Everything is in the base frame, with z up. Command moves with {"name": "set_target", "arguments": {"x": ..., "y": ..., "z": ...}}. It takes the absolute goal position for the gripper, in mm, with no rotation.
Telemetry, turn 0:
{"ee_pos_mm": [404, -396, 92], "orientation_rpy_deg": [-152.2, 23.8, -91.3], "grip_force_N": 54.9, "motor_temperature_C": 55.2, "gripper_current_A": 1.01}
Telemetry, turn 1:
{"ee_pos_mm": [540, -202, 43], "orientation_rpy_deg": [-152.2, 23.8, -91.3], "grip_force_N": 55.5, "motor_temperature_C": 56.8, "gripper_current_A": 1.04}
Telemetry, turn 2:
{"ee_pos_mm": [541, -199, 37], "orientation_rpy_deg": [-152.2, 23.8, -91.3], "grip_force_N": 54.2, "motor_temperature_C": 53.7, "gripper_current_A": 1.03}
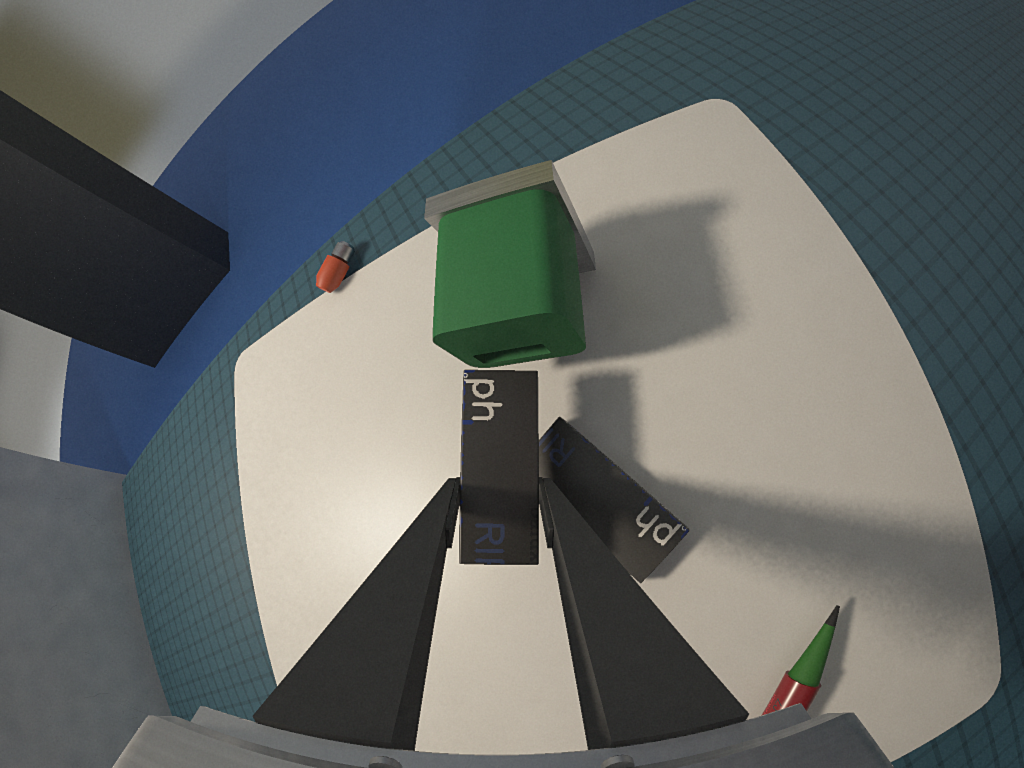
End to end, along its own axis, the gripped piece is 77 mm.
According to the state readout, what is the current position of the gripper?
[541, -199, 37]
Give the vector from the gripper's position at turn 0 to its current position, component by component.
[137, 197, -55]
